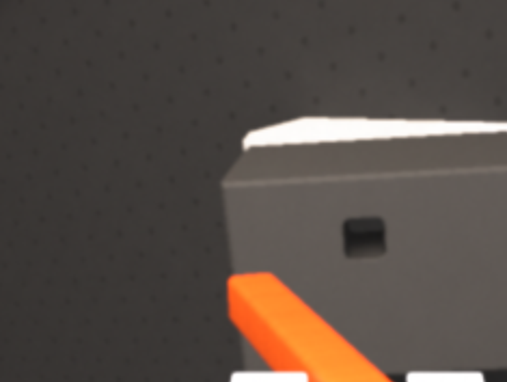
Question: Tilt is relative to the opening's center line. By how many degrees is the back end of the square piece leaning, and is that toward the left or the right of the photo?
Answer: 22°, toward the right.
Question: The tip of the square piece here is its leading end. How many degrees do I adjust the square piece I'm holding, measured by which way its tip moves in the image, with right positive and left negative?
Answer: 22°
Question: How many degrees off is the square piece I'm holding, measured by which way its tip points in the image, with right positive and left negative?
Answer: -22°
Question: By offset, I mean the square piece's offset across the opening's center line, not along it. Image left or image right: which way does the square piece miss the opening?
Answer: Image left
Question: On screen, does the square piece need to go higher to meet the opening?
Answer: No
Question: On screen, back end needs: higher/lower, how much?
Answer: Lower, 2°
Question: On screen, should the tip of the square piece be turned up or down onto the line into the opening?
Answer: up
